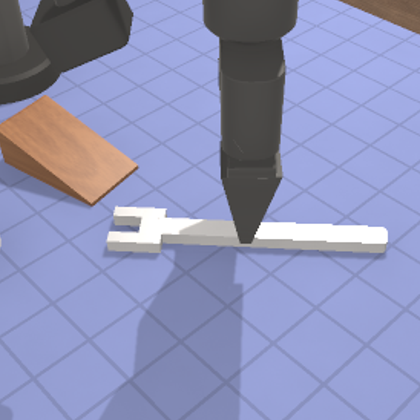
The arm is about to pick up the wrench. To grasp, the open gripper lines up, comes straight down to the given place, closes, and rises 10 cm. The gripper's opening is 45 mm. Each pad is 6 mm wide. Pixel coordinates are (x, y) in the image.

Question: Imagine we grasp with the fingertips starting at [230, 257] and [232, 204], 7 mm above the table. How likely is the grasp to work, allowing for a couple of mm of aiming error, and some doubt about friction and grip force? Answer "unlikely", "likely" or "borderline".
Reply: borderline
